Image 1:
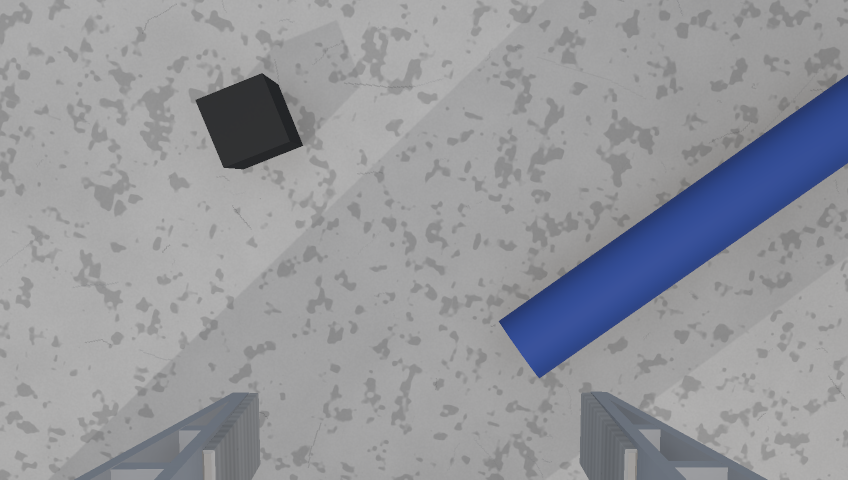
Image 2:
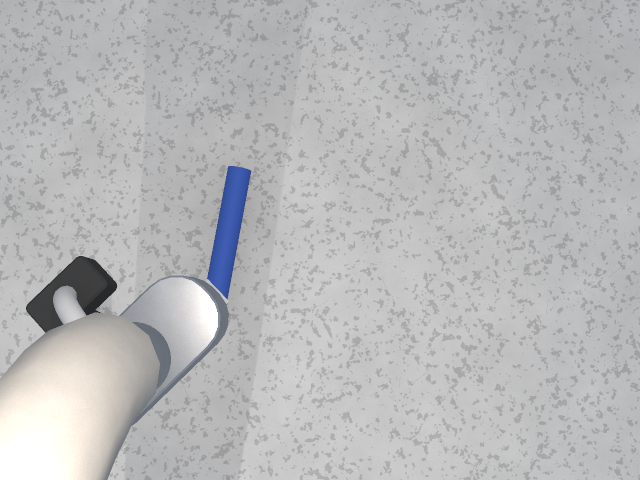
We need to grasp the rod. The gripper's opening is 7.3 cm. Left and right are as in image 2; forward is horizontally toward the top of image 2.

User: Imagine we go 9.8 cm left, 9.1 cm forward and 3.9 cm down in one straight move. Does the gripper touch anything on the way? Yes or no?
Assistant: No
